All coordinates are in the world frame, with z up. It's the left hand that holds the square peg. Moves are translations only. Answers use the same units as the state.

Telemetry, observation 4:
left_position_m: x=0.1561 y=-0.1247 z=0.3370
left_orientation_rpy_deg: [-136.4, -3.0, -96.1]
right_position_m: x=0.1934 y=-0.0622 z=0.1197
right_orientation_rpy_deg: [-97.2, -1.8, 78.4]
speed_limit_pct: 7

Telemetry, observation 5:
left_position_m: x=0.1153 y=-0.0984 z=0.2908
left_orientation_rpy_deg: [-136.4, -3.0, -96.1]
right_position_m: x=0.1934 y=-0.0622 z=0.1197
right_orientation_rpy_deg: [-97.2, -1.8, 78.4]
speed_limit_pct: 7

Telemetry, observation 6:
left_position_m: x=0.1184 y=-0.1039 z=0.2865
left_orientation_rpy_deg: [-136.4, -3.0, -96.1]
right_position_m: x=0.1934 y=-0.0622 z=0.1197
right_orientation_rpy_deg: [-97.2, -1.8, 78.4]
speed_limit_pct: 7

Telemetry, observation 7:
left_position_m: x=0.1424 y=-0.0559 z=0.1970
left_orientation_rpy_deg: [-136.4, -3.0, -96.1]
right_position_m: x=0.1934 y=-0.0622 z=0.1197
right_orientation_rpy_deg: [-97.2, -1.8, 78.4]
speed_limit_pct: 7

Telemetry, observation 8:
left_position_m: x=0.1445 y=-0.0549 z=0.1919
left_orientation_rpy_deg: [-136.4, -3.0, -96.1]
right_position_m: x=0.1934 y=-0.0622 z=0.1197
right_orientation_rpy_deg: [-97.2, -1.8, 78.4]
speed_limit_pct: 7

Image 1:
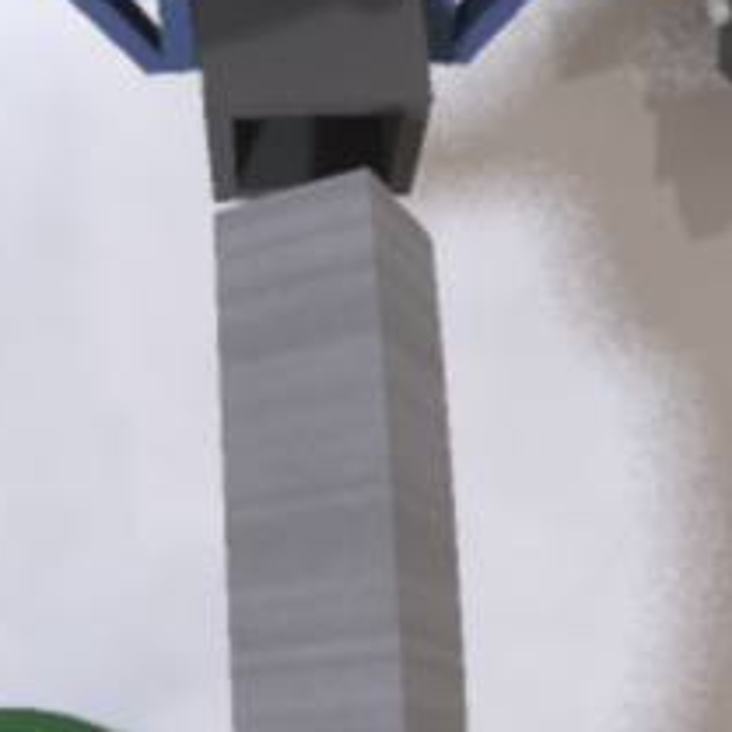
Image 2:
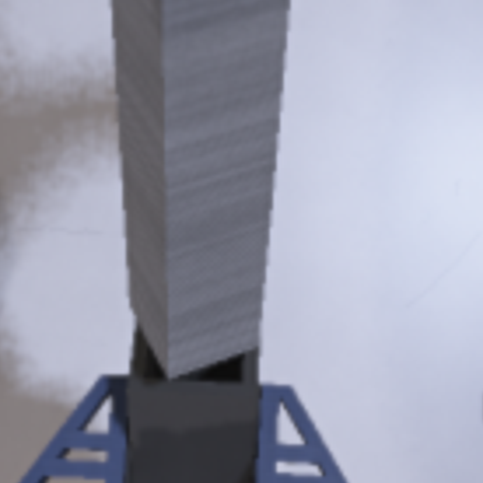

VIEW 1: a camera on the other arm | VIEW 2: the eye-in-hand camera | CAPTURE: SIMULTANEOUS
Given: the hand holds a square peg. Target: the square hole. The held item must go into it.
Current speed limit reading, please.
7%
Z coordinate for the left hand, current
0.1919
